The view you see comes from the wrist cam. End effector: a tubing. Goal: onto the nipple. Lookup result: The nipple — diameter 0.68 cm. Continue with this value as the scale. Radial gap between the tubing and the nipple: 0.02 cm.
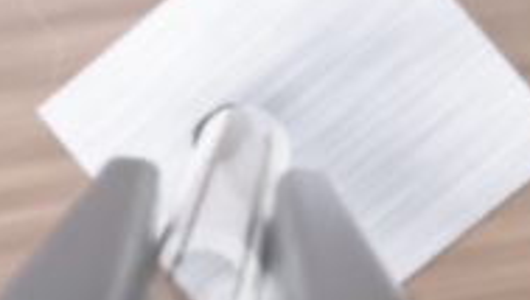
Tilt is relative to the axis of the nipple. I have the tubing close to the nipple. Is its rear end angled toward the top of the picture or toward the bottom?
Bottom

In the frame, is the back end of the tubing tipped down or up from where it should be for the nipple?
down

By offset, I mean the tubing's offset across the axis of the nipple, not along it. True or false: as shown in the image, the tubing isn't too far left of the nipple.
True

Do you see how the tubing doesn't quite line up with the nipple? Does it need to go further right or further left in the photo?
It needs to go further left.

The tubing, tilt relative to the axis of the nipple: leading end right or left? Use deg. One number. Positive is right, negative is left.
1

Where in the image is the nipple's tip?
(212, 143)

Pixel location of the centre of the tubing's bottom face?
(244, 147)

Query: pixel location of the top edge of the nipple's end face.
(212, 123)

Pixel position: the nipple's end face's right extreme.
(232, 143)

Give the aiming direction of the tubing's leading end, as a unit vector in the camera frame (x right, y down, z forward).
[0.11, -0.24, 0.96]

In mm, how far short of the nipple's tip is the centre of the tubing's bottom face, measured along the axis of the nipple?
Can't tell exactly from nearly end-on: roughly 0 to 7 mm. A look from the side would help.

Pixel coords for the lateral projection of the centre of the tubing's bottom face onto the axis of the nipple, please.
(211, 144)

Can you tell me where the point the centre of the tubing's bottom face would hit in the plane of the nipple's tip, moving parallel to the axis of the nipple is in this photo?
(245, 146)
